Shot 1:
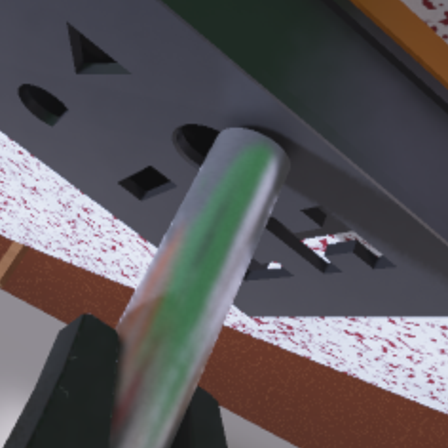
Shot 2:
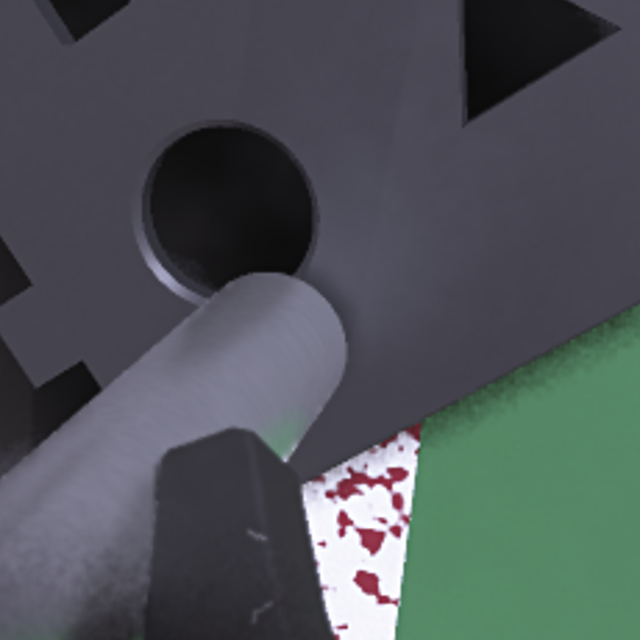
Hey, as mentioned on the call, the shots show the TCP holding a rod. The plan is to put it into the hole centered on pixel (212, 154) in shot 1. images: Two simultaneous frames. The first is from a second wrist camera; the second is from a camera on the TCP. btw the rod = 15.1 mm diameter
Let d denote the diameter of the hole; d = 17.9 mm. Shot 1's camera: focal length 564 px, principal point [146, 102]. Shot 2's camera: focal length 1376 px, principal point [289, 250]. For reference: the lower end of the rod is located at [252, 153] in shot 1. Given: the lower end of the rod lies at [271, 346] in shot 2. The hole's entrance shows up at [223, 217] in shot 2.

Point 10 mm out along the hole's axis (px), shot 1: [192, 191]
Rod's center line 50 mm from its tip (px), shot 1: [129, 410]
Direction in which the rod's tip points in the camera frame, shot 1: [0.47, -0.72, 0.51]
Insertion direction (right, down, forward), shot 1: [0.47, -0.72, 0.51]
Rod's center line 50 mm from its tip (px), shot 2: [63, 579]
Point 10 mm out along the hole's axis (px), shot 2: [191, 240]
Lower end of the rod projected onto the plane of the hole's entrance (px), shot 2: [277, 340]
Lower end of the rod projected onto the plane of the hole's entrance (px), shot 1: [256, 145]

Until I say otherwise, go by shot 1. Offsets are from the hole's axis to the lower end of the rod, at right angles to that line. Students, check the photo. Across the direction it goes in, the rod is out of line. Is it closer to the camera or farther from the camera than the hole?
Closer

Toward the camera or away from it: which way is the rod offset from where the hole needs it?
Toward

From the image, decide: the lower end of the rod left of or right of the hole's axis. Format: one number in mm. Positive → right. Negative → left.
7.3

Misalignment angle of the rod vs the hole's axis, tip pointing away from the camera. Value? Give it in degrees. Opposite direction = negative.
0
